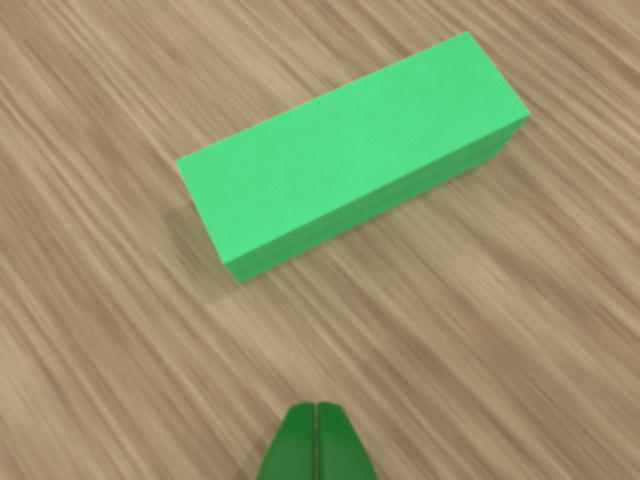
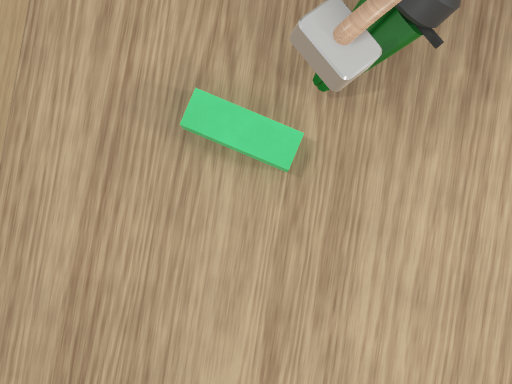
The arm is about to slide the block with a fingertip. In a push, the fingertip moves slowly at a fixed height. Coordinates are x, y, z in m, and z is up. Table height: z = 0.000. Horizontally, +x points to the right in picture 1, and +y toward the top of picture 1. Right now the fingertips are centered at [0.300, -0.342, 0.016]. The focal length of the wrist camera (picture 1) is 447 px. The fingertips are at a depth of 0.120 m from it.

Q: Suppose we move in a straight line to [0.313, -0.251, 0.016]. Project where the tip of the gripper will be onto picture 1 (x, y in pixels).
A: [356, 114]

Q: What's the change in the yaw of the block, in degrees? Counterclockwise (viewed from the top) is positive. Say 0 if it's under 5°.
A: -20
